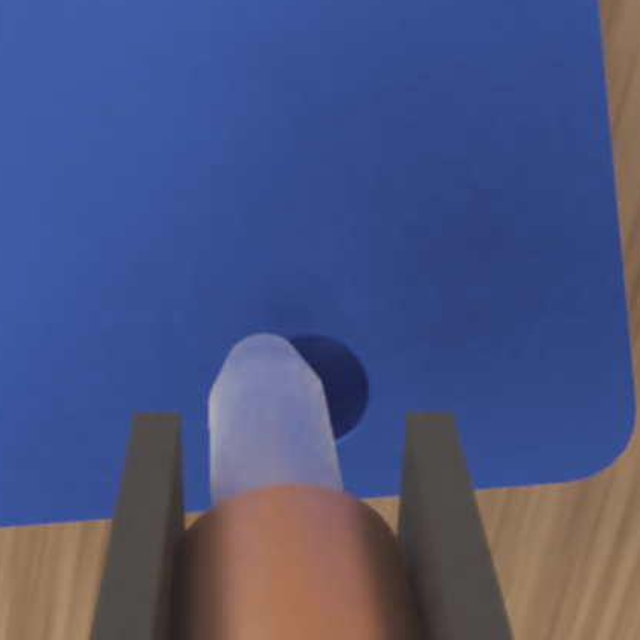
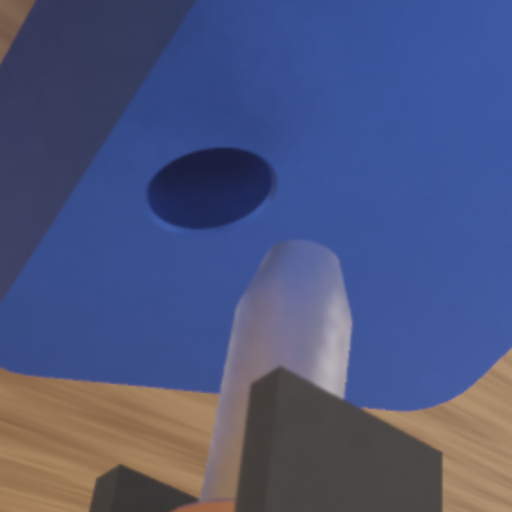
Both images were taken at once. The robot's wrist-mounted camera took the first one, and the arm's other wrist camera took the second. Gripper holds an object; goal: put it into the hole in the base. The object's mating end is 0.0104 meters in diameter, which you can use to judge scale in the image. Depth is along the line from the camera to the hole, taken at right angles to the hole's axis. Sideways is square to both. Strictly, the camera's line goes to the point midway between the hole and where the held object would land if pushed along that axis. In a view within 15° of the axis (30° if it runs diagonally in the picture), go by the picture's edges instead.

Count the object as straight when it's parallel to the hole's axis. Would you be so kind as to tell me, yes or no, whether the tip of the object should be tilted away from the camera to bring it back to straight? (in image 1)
Yes
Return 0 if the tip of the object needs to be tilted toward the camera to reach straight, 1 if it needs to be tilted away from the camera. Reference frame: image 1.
1
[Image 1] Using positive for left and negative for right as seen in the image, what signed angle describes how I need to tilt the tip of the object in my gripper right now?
-17°
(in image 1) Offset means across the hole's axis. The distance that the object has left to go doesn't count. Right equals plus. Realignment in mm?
5 mm
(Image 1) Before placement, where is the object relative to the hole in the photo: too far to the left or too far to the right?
It's too far to the left.
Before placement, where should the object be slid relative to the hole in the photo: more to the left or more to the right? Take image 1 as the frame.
It should be slid more to the right.
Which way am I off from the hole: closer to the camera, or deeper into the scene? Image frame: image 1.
Closer to the camera.
